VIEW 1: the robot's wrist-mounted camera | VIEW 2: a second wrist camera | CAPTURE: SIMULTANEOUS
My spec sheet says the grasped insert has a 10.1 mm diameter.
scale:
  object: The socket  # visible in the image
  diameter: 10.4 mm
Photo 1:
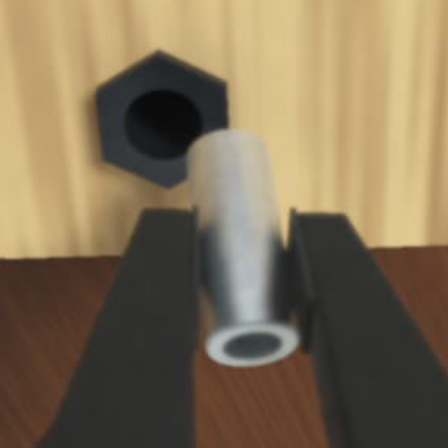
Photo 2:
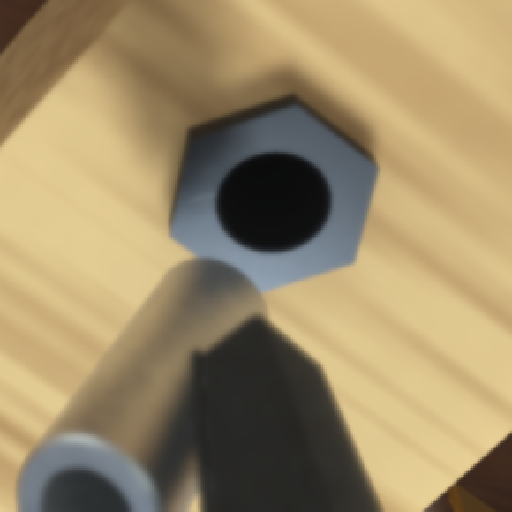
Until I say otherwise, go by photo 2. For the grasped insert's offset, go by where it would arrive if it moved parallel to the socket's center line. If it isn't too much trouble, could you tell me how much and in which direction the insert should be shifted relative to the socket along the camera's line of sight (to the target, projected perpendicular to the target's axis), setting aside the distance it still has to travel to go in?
5 mm toward the camera
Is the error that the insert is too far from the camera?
Yes
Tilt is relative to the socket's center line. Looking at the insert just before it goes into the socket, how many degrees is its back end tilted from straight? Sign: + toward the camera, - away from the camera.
+15°
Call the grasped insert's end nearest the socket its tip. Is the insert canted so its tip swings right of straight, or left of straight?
Right
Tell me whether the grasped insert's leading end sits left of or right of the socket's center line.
left
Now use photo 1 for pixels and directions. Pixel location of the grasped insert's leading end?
[227, 155]
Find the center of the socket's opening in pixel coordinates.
[163, 125]
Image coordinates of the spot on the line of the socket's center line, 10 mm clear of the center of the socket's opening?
[158, 163]
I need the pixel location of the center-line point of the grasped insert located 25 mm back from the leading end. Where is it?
[252, 342]
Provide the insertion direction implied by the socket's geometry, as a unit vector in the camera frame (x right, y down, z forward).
[0.03, -0.46, 0.89]
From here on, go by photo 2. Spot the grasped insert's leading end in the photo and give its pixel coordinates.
[211, 317]
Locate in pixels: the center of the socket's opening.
[273, 203]
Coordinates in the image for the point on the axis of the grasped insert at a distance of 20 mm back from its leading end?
[121, 464]
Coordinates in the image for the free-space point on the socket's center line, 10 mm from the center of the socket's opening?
[289, 278]
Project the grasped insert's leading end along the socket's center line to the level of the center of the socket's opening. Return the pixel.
[205, 260]
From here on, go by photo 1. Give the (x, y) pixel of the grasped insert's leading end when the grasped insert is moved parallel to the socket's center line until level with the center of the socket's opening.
[227, 128]
